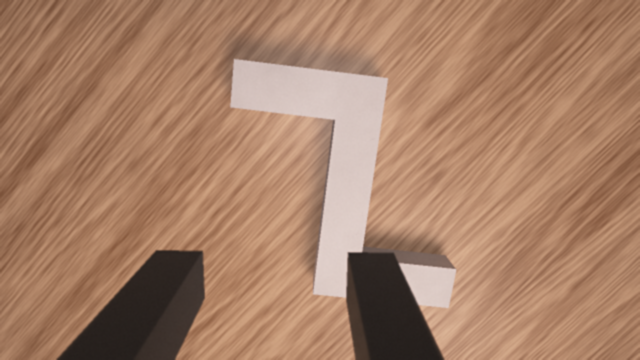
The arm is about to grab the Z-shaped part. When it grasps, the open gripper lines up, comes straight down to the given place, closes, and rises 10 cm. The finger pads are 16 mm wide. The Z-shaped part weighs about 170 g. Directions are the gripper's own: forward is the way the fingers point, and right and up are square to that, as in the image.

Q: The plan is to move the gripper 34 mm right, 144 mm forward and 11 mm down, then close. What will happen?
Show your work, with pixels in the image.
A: Open fingertips: (313, 193) and (381, 194)
Their height above the table: 27 mm
Way in: clear.
Between the pads: nothing. They close 3 mm short of it.
Answer: The fingers miss it, and close on air.

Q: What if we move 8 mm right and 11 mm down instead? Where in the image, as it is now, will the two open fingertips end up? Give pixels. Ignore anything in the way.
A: (230, 306) and (370, 307)

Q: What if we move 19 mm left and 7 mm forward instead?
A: (150, 264) and (286, 266)
